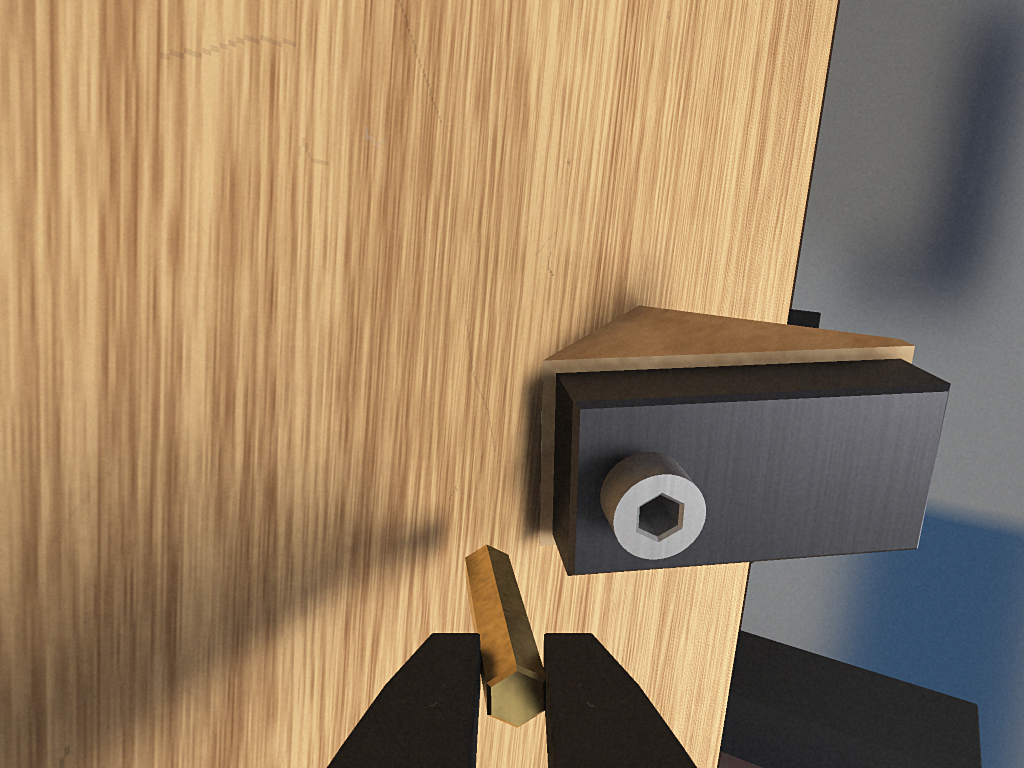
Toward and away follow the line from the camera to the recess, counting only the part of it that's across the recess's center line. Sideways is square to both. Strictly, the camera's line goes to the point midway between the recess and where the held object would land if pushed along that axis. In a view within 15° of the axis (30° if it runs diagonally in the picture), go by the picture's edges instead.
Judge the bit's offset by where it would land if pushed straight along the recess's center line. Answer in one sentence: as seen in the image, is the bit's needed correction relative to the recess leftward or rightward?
Its needed correction is rightward.
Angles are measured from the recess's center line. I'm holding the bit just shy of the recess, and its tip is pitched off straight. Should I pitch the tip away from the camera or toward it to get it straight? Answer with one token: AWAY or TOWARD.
TOWARD
